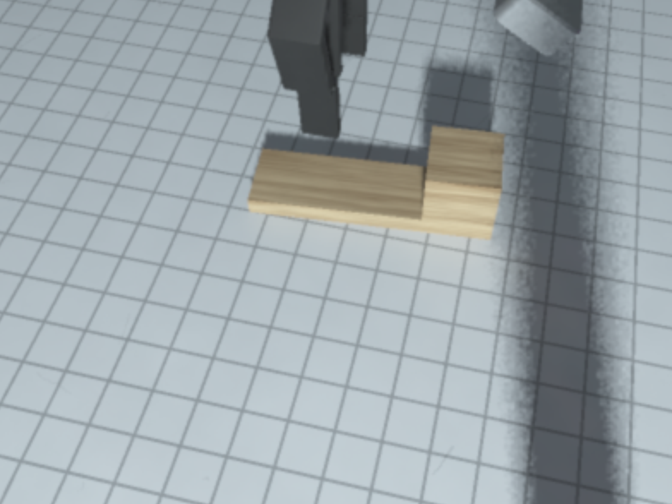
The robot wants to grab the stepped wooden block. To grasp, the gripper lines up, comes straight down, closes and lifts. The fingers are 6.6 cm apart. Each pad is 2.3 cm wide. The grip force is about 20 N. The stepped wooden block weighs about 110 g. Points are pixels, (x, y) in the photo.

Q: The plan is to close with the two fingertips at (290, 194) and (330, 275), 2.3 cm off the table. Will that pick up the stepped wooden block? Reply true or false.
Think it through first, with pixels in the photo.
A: Way in: clear.
Between the pads: nothing. They close 1.0 cm short of it.
Answer: false
